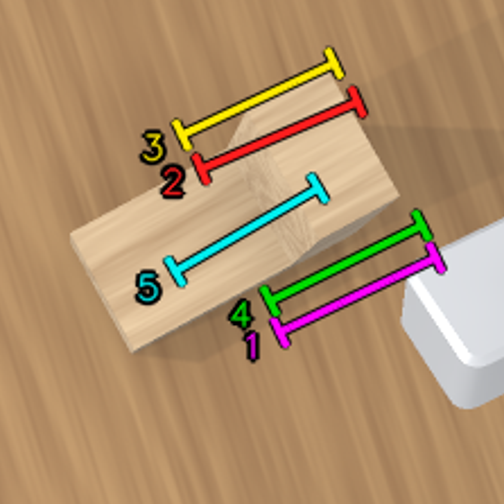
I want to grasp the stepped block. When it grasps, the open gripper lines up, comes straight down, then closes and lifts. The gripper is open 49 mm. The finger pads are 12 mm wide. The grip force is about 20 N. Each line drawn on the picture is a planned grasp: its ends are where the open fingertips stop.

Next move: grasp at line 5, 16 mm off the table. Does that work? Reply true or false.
false
